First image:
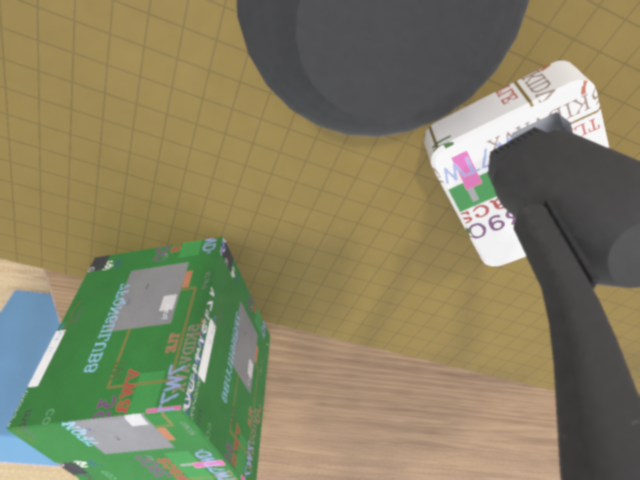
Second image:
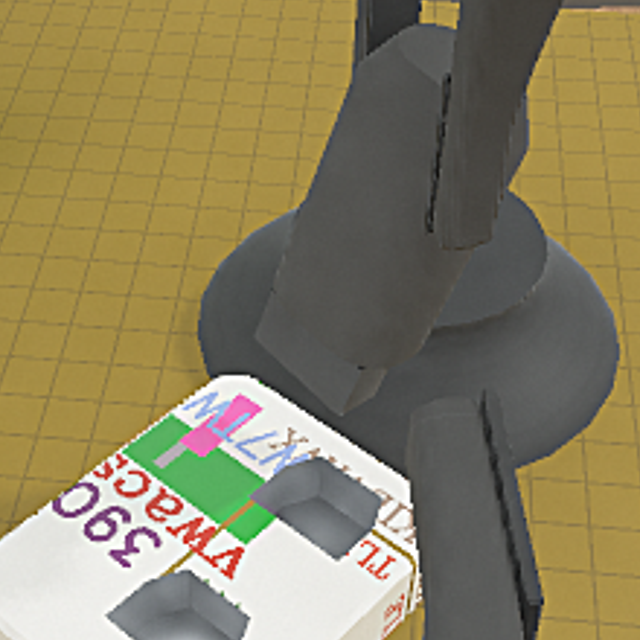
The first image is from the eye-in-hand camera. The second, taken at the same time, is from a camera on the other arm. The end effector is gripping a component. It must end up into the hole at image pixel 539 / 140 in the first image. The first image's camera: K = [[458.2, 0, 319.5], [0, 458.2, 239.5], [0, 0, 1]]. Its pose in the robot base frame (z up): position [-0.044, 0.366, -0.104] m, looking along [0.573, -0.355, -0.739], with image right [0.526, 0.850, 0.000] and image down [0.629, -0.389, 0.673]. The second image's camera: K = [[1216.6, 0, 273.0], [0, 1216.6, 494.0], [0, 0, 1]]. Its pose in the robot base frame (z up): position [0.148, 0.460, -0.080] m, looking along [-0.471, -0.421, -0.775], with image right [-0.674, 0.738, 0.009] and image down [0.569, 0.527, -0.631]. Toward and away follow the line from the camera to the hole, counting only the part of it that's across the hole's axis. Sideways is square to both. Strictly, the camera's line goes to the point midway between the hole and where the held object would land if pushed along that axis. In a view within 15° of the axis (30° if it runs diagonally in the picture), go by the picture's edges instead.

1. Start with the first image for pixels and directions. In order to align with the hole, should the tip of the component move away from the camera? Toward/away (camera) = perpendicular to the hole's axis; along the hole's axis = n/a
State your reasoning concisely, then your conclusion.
The first image: leading end at (520, 160), hole at (539, 140)
The second image: leading end at (325, 361), hole at (322, 502)
Let g be the gap along the axis, d the offset away from the first image's camera, and s the offset to the right in the first image
s ≈ -7.3 mm
In the first image it looks 1.8 mm out along the axis: 0.62 g + 0.78 d + 0.03 s = 1.8
In the second image it looks 21.6 mm out along the axis: 0.63 g - 0.68 d - 0.38 s = 21.6
Solving: g = 17.6 mm, d = -11.4 mm
Answer: Yes
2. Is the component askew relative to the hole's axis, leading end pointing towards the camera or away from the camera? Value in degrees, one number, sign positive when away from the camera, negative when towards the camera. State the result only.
9
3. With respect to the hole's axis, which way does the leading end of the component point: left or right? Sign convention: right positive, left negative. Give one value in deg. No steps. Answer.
-13
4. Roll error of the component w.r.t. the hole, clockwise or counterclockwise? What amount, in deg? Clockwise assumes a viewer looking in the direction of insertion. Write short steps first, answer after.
Across its leading end, its midline runs from (488, 177) to (551, 143)
Matched to the hole, that would run from (489, 178) to (551, 142)
So it's rolled about 2° clockwise
Answer: Clockwise, 2 deg
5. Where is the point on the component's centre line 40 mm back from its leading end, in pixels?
(612, 220)
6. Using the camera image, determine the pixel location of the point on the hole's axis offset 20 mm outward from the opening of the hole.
(565, 177)
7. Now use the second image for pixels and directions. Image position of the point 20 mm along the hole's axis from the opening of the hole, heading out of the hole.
(327, 415)
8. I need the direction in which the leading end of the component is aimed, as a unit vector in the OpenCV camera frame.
[-0.29, 0.61, 0.74]
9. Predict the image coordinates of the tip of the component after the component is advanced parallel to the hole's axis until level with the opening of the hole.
(321, 438)
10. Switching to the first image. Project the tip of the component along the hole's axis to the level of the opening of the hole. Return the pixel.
(501, 129)
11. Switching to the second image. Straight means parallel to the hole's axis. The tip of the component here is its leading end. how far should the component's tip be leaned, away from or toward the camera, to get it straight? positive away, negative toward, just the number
+2°
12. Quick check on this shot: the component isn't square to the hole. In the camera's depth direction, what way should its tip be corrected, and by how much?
Away from the camera, 2°
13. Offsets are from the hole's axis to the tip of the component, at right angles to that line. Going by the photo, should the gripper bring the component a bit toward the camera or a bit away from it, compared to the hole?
A bit toward the camera, 13.5 mm.
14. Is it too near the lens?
No
